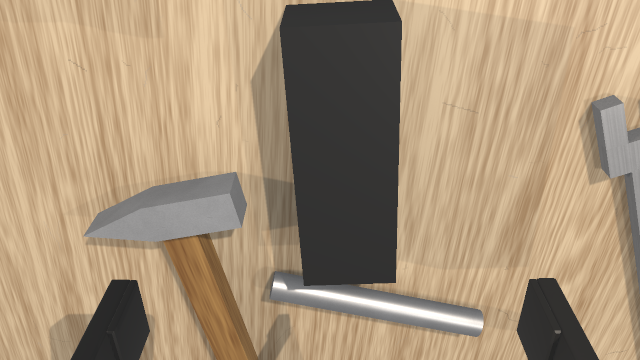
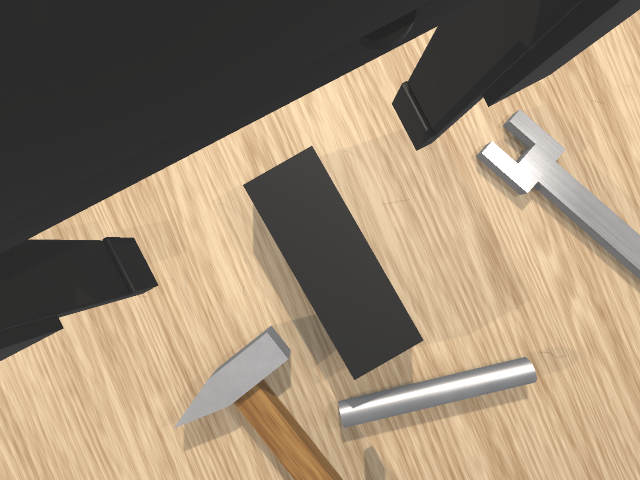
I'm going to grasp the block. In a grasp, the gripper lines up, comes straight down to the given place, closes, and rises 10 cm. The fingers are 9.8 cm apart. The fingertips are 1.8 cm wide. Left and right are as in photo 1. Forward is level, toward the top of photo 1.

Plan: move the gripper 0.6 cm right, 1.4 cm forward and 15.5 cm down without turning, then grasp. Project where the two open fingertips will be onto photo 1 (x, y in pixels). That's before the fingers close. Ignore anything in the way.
[244, 60] and [442, 57]

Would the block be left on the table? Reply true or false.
false

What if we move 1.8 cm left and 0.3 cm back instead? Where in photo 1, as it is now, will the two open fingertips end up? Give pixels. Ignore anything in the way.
[79, 312] and [451, 312]
